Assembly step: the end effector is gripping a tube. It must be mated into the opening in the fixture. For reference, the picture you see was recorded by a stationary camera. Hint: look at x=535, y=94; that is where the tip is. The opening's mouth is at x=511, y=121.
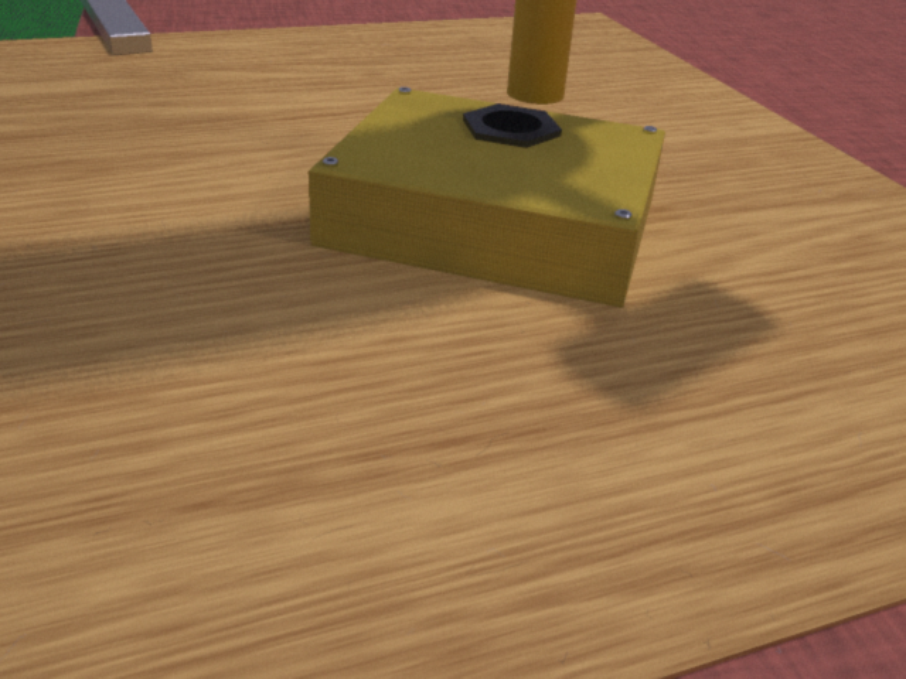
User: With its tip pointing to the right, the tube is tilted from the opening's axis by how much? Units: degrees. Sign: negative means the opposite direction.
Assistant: 0
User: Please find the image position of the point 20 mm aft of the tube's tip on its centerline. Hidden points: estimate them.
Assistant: x=541, y=38
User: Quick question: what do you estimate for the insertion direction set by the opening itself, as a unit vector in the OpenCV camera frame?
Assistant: [-0.06, 0.82, 0.56]
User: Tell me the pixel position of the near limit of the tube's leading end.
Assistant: x=534, y=104
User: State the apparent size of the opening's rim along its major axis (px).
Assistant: 60
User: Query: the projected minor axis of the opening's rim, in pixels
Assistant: 22
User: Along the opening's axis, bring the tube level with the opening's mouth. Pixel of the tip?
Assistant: x=532, y=115
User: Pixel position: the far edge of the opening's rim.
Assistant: x=513, y=110
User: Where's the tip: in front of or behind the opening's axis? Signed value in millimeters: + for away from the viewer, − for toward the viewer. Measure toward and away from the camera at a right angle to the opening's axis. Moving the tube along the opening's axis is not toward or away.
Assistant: +7.5
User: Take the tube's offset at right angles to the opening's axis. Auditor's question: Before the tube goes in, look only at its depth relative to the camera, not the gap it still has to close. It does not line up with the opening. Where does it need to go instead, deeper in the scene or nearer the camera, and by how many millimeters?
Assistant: Nearer the camera, 7.5 mm
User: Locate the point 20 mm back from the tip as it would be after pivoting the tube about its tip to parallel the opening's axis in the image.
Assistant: x=541, y=38
